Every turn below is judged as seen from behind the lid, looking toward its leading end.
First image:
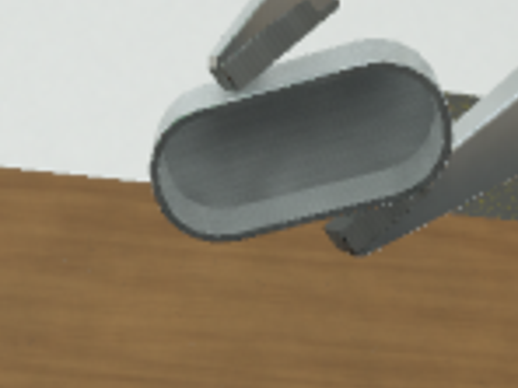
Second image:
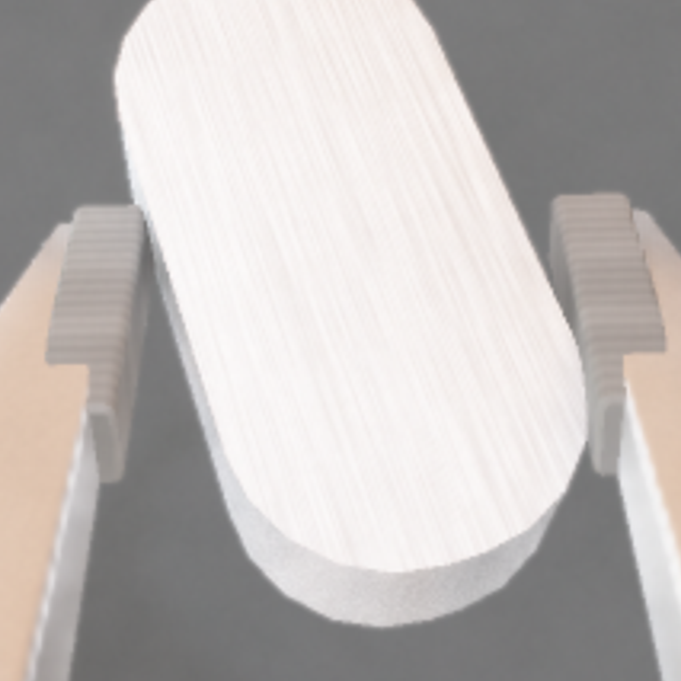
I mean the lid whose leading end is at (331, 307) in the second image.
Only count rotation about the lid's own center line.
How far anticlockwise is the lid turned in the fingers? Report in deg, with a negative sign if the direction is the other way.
18

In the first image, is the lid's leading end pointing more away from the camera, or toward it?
Toward
